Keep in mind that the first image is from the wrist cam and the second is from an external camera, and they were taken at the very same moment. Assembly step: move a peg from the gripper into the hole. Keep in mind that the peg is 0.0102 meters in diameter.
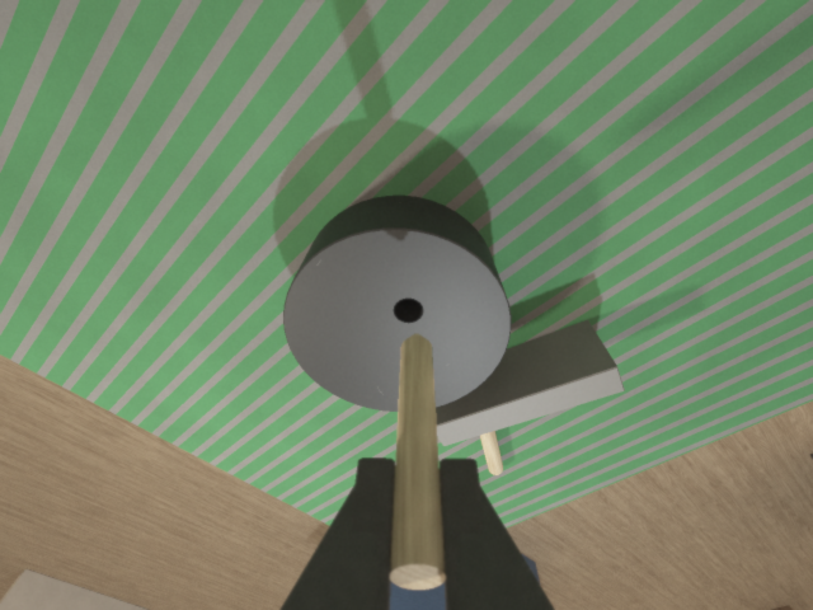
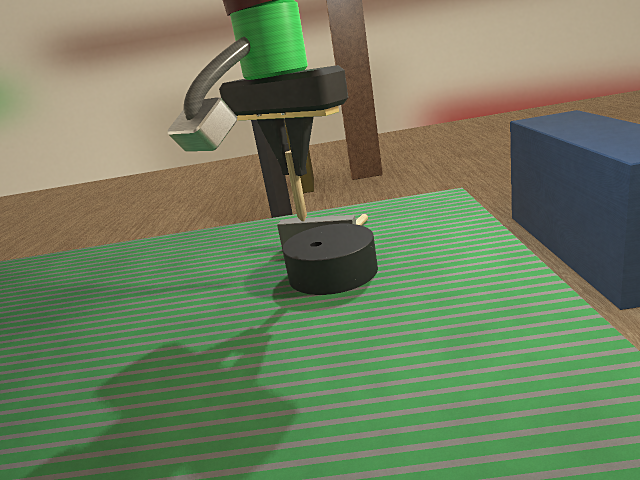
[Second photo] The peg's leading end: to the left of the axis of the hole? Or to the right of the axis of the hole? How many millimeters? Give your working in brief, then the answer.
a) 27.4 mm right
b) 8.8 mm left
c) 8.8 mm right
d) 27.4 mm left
Tip at (303, 221), hole at (316, 244)
Gap along the axis ≈ 28.9 mm
Pushed straight in, it lands at (308, 246)
Its miss has a component of 8.4 px to the left
Scale that way ≈ 0.96 px/mm
Offset = 8.4 / 0.96 = 8.8 mm
Answer: b
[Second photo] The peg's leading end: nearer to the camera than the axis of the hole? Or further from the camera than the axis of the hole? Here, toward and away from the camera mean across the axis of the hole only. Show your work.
The second photo: tip at (303, 221), hole at (316, 244)
The first photo: tip at (416, 336), hole at (408, 310)
Let g be the gap along the axis, d the offset away from the second photo's camera, and s the offset to the right in the second photo
s ≈ -8.7 mm
In the second photo it looks 25.4 mm out along the axis: 0.93 g + 0.37 d = 25.4
In the first photo it looks 3.0 mm across the axis (right is positive): 0.75 d - 0.66 s = 3.0
Solving: g = 28.8 mm, d = -3.7 mm
Answer: Nearer
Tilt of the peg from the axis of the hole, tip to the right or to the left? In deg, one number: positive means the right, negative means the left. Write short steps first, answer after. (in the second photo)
Tip at (303, 221)
50 mm back along its center line: (294, 173)
If it were straight, that would be at (294, 173)
The difference has a component of 0.1 px to the left
At about 1.02 px/mm, that's 0.1 / 1.02 = 0.1 mm
Its back end leans asin(0.1 / 50) = 0° that way
Answer: 0
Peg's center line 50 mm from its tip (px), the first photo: (417, 469)
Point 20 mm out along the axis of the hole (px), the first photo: (407, 341)
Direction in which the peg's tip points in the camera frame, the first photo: [0.02, -0.55, 0.84]
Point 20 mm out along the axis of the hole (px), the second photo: (312, 226)
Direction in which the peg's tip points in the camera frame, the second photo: [0.16, 0.92, 0.36]
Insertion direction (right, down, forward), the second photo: [0.16, 0.92, 0.36]
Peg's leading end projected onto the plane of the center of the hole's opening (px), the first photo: (416, 292)
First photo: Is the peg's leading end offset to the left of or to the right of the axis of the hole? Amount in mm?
Right, 3.2 mm
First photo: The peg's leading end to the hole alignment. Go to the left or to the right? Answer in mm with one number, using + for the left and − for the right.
3.2
